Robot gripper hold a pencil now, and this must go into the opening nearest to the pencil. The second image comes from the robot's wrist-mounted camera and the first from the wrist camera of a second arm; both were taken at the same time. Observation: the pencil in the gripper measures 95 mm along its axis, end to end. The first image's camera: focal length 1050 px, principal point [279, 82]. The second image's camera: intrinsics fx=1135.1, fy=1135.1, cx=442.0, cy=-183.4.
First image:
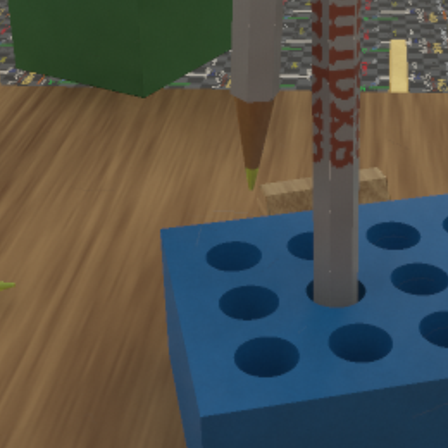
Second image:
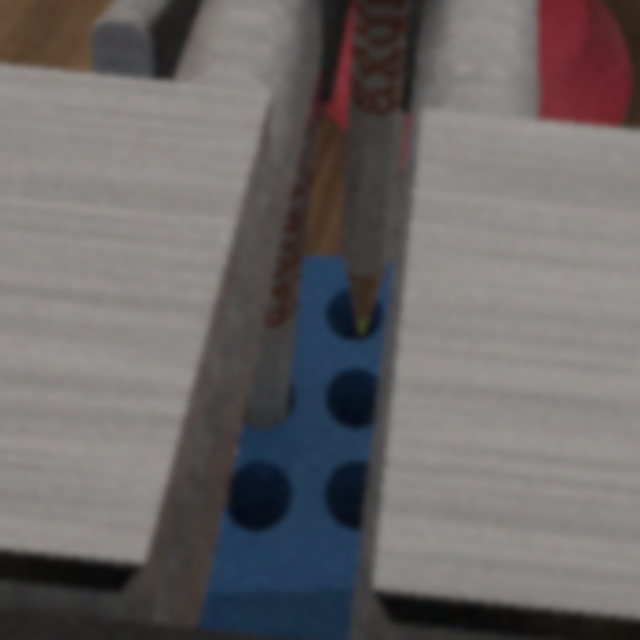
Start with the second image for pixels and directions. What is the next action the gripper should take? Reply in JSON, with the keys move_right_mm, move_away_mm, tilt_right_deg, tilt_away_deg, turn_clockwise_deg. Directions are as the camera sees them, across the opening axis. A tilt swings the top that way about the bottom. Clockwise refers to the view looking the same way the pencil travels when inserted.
{"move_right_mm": 0.9, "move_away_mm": 1.4, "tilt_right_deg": 4, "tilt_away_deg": -3, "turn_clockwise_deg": 0}
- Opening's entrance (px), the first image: [249, 302]
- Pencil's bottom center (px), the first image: [251, 189]
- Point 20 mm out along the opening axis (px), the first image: [245, 189]
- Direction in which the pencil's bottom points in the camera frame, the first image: [-0.04, 0.91, 0.42]
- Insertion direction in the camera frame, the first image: [0.02, 0.93, 0.38]
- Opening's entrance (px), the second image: [356, 398]
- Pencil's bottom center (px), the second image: [361, 332]
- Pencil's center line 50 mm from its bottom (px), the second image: [379, 70]
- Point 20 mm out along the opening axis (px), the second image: [369, 321]
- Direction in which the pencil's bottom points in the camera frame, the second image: [-0.08, 0.86, 0.50]
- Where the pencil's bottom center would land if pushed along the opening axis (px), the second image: [348, 405]
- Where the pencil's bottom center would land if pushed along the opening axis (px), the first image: [254, 297]
